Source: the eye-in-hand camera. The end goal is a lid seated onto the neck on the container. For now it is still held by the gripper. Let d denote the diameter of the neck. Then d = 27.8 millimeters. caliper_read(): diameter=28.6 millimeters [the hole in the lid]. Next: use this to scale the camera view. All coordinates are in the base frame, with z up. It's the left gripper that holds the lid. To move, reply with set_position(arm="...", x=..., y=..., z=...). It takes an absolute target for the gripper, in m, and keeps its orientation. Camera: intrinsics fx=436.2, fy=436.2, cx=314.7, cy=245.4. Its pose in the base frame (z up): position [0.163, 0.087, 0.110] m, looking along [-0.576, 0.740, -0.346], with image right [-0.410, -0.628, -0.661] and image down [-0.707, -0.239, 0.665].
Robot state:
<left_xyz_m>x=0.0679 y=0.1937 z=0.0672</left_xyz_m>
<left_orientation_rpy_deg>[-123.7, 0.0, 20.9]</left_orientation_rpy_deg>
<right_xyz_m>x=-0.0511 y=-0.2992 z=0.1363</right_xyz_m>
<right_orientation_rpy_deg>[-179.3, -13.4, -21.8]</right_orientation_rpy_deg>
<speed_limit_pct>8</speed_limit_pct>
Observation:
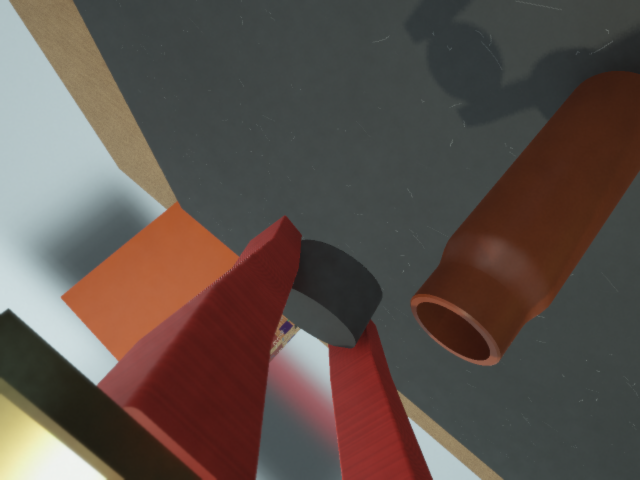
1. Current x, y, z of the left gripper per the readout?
x=0.0679 y=0.1937 z=0.0672
